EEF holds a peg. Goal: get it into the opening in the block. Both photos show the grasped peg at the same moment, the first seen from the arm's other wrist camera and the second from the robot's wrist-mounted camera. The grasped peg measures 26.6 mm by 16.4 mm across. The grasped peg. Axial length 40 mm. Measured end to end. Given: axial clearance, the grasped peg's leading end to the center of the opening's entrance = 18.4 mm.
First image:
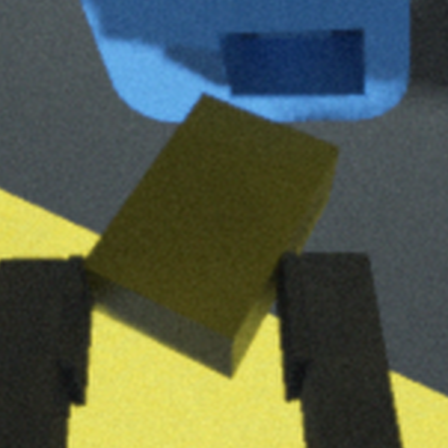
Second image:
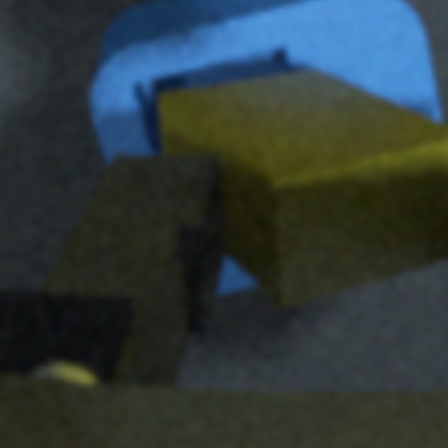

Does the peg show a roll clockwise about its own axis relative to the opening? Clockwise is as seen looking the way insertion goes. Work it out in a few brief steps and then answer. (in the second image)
Across its leading end, its midline runs from (241, 80) to (246, 181)
Matched to the opening, that would run from (231, 83) to (255, 178)
So it's rolled about 11° clockwise
Answer: yes

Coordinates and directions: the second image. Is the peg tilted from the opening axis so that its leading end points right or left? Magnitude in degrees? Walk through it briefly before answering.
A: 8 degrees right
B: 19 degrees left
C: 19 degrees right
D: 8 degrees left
Leading end at (243, 131)
30 mm back along its center line: (339, 194)
If it were straight, that would be at (265, 217)
The difference has a component of 78.2 px right
At about 7.95 px/mm, that's 78.2 / 7.95 = 9.8 mm
Its tail end leans asin(9.8 / 30) = 19° that way, so its leading end points left
Answer: B

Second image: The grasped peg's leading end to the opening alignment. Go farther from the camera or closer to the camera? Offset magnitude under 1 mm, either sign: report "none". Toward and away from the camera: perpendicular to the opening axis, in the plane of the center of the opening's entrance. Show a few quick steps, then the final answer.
The second image: leading end at (243, 131), opening at (220, 111)
The first image: leading end at (267, 147), opening at (292, 66)
Let g be the gap along the axis, d the offset away from the second image's camera, and s the offset to the right in the second image
s ≈ 3.0 mm
In the second image it looks 3.8 mm out along the axis: 0.35 g + 0.94 d - 0.02 s = 3.8
In the first image it looks 15.0 mm out along the axis: 0.69 g - 0.71 d + 0.12 s = 15.0
Solving: g = 18.4 mm, d = -2.7 mm
Answer: farther

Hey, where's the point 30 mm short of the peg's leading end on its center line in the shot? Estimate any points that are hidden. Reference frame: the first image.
(187, 276)

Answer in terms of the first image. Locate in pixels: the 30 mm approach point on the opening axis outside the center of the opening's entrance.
(275, 189)

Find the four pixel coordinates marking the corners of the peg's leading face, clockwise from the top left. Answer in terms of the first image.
(202, 91), (340, 147), (328, 200), (203, 147)

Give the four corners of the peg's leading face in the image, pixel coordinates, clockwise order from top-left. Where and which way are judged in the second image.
(158, 93), (317, 68), (321, 165), (166, 196)

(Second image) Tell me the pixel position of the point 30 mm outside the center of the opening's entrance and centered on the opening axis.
(234, 181)

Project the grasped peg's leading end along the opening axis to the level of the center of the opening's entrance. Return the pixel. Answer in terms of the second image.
(234, 93)

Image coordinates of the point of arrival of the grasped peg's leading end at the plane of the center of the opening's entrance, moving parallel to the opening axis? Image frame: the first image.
(278, 76)
